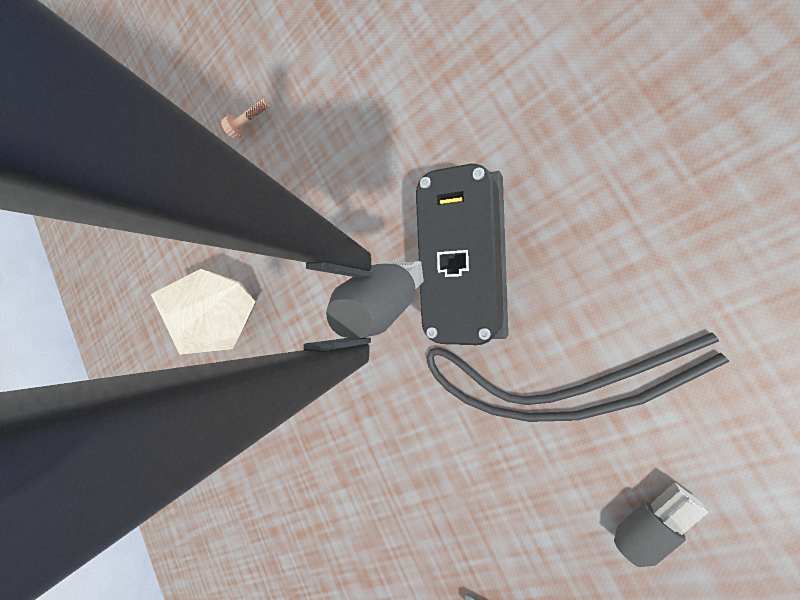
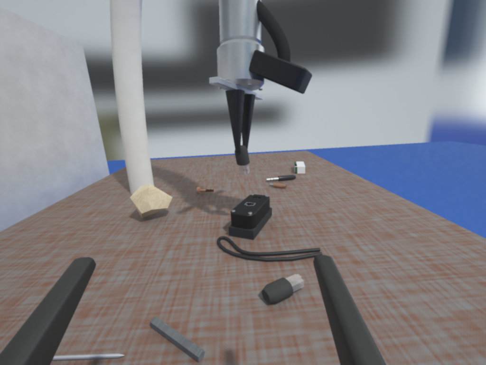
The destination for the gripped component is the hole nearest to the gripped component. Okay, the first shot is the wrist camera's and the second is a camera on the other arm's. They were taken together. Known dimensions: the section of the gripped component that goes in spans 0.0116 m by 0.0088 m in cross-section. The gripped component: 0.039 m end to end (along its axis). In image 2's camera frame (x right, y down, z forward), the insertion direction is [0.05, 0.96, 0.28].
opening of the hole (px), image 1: [452, 261]
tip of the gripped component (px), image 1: [406, 271]
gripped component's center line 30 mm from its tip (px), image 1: [364, 305]
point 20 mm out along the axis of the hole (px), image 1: [439, 260]
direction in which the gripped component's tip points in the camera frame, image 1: [0.38, -0.34, 0.86]
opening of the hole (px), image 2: [250, 203]
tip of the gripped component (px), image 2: [245, 172]
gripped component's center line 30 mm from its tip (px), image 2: [241, 152]
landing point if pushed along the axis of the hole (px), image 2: [246, 204]
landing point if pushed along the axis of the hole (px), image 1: [445, 271]
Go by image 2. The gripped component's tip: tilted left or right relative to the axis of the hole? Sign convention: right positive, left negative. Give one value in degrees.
7
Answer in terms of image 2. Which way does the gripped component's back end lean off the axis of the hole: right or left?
left
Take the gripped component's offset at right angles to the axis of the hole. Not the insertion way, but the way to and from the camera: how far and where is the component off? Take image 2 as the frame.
2.6 mm too close to the camera
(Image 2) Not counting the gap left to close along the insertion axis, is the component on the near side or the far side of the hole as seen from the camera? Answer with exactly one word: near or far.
near
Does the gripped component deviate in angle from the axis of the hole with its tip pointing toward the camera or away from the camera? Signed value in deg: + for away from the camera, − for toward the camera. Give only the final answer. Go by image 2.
16
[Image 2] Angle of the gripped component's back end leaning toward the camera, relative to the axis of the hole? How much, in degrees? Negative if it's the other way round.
16
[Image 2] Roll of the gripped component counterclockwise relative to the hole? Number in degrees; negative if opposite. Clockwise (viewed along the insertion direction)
-1
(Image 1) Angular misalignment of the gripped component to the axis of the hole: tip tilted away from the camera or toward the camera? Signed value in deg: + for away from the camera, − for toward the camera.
2
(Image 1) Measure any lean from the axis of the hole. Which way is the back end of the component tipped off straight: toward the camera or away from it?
The back end is tipped toward the camera.
